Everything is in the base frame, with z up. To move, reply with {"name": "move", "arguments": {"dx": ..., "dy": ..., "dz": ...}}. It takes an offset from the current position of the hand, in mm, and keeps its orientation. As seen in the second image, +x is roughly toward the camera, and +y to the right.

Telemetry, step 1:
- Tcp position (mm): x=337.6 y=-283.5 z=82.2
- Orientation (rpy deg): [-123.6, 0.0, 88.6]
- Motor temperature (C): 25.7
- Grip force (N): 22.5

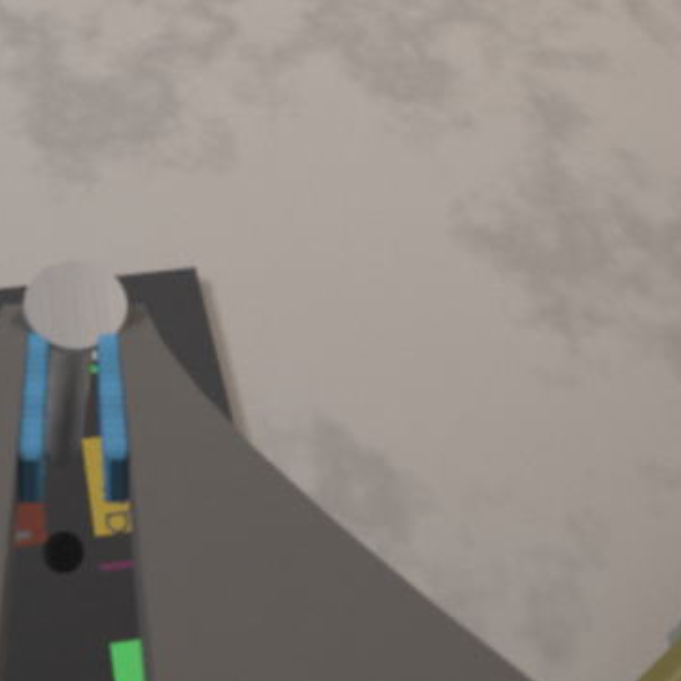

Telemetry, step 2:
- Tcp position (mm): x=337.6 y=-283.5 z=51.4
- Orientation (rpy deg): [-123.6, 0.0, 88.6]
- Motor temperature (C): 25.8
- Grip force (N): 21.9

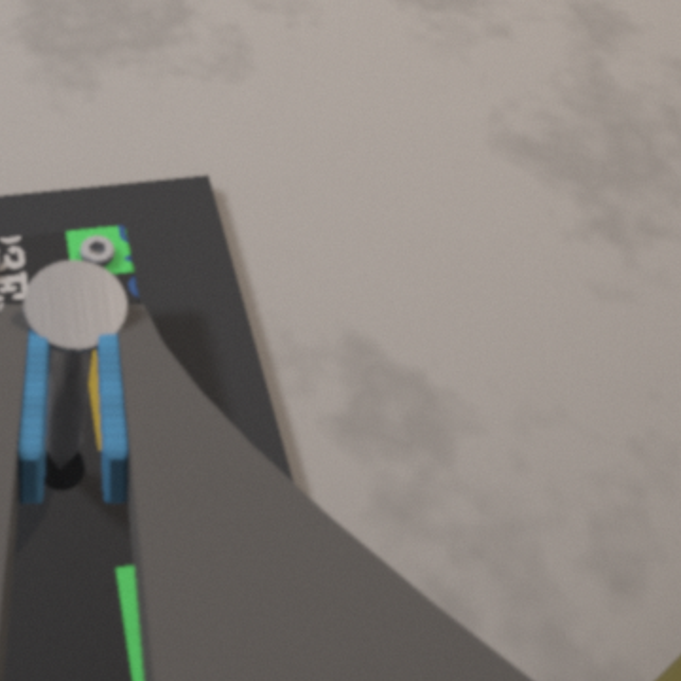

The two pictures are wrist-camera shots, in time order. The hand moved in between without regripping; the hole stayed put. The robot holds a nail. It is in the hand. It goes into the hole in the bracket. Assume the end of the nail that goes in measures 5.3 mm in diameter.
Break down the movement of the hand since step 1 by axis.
x=0.0 y=0.0 z=-30.8
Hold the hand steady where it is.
{"name": "move", "arguments": {"dx": 0.0, "dy": 0.0, "dz": 0.0}}
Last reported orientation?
[-123.6, 0.0, 88.6]
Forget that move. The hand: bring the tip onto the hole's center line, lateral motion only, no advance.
{"name": "move", "arguments": {"dx": 0.2, "dy": 0.2, "dz": 0.0}}
